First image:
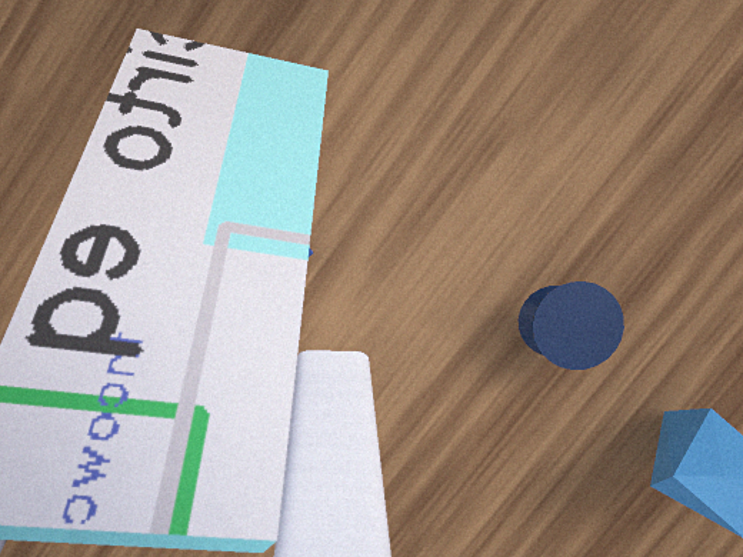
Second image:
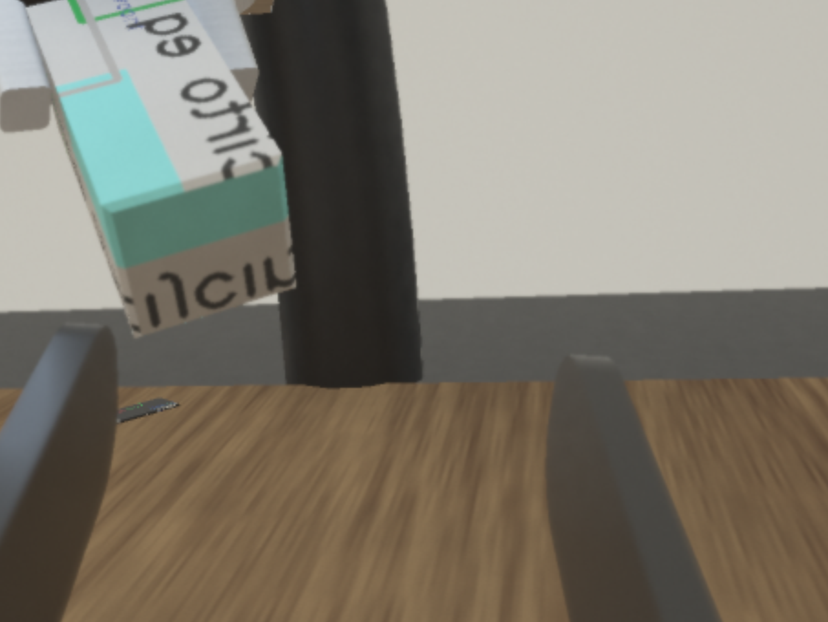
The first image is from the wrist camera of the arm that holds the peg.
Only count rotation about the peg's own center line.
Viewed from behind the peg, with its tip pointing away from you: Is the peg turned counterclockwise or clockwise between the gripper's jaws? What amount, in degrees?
Clockwise, 12 degrees
